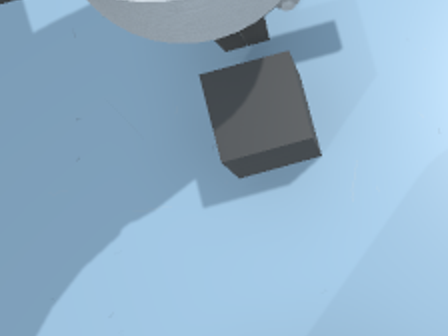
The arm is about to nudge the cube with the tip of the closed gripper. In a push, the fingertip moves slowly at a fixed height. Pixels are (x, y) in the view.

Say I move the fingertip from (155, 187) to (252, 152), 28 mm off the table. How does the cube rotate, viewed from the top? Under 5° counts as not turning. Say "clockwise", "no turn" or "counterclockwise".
counterclockwise

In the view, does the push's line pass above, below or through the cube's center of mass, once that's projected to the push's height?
Below it

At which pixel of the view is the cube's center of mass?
(263, 117)

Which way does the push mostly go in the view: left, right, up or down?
right
